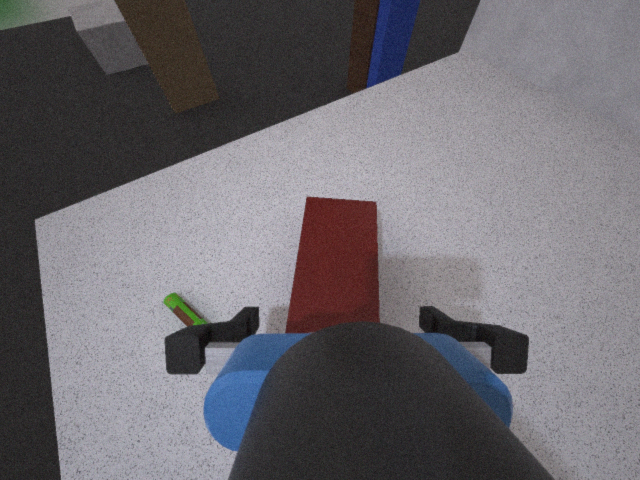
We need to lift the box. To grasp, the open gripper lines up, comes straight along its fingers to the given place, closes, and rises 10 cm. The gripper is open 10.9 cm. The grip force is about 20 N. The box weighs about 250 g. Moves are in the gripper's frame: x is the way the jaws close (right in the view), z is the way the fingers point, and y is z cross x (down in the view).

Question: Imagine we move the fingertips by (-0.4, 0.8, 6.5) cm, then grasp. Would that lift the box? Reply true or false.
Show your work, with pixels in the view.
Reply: Open fingertips: (272, 297) and (387, 297)
Their height above the table: 5.7 cm
Way in: clear.
The fingers overlap it by 2.0 cm from their tips.
Width at the pads: 8.1 cm
Once gripped, the pads press on it about 5° from head-on.
Weight: about 250 g
Center of mass: (334, 285)
The pads can hold that.
Answer: true
